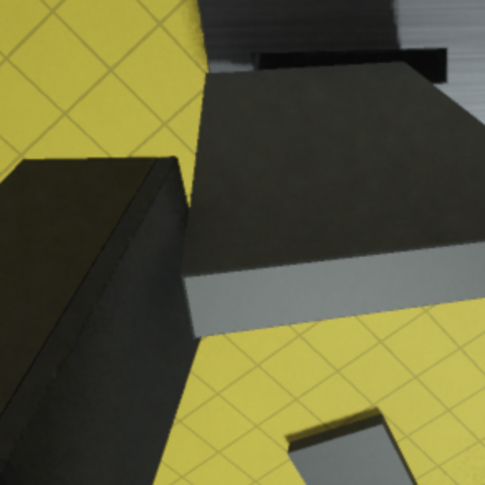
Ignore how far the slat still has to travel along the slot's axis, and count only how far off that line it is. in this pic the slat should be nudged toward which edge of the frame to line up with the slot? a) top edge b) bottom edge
a
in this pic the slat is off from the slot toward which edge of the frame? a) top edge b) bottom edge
b
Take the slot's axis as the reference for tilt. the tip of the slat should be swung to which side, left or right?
right
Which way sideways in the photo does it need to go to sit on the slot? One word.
right
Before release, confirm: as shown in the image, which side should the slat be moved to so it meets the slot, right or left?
Right
